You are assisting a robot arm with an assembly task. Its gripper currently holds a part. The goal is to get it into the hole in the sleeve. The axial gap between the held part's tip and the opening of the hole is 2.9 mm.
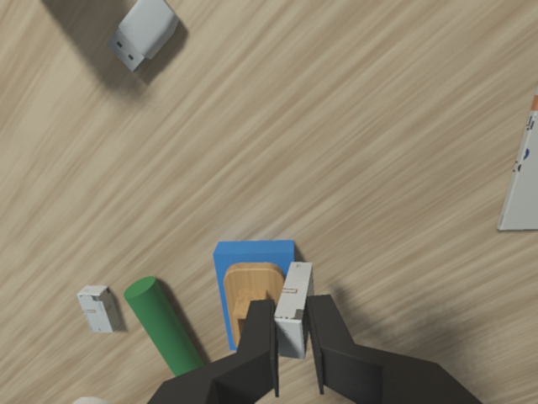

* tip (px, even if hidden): (303, 277)
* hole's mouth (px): (250, 332)
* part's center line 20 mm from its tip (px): (295, 311)
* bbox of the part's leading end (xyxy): [293, 262, 313, 292]
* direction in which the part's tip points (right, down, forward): [0.25, -0.34, 0.91]
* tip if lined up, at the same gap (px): (249, 337)
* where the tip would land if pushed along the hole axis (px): (302, 273)

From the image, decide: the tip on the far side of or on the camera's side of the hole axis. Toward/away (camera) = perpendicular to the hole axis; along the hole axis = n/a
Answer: camera's side

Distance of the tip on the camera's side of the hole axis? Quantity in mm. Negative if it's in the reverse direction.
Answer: 37.2

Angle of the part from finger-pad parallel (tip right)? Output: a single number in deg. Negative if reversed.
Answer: 14

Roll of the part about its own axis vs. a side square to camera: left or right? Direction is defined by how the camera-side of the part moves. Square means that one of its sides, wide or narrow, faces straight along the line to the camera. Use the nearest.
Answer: left

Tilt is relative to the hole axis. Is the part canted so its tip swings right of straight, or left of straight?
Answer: Right

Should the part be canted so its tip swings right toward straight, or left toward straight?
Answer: Left

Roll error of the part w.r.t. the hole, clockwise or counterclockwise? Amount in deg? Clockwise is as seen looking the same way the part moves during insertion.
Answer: 3° counterclockwise

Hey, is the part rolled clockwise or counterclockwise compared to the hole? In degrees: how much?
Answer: 3° counterclockwise

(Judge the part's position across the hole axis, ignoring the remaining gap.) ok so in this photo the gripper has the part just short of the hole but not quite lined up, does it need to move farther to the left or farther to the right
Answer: farther to the left

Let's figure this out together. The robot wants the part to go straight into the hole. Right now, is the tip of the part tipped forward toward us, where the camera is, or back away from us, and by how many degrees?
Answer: Back away from us, 2 degrees.

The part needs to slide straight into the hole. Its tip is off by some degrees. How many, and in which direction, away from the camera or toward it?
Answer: 2 degrees, away from the camera.
